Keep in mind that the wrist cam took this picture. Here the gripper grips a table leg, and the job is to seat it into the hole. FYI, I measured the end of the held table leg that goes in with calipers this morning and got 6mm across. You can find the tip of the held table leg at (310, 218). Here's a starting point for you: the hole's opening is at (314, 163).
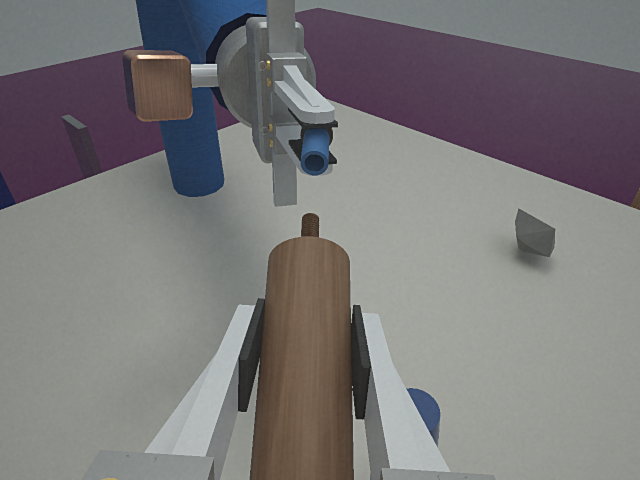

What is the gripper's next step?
Tilt the table leg's rear end 2° left and 9° closer to the camera, pivoting on its tip. Move the table leg 4.2 mm closer to the camera. Then guide it straight in.
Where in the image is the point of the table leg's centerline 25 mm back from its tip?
(308, 278)
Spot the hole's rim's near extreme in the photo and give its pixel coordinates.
(315, 154)
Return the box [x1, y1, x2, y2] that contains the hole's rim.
[304, 154, 324, 172]
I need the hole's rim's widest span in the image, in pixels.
20
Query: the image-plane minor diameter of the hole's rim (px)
17
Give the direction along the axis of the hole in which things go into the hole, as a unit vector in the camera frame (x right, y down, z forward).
[0.04, -0.64, 0.76]
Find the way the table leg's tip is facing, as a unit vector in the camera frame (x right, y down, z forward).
[0.01, -0.75, 0.66]
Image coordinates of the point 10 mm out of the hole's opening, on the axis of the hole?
(313, 177)
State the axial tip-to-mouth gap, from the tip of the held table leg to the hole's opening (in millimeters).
28.9
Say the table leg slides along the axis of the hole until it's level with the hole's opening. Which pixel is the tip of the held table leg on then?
(314, 172)
